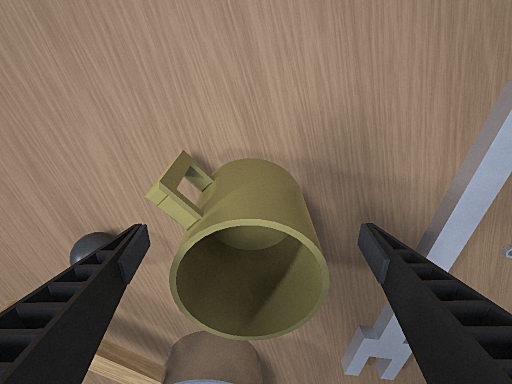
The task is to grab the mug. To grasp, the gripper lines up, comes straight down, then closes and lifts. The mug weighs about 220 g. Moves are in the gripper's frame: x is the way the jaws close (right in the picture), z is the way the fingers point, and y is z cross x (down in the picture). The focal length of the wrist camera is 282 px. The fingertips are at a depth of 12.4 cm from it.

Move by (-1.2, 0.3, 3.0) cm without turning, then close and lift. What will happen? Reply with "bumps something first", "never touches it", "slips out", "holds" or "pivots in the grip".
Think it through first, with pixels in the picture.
Open fingertips: (146, 206) and (317, 206)
Their height above the table: 6.3 cm
Way in: clear.
The fingers overlap it by 2.2 cm from their tips.
Width at the pads: 7.5 cm
Once gripped, the pads press on it head-on.
Weight: about 220 g
Center of mass: (244, 228), 3.2 cm horizontally from the middle of where it's gripped
The pads can hold that.
Answer: holds
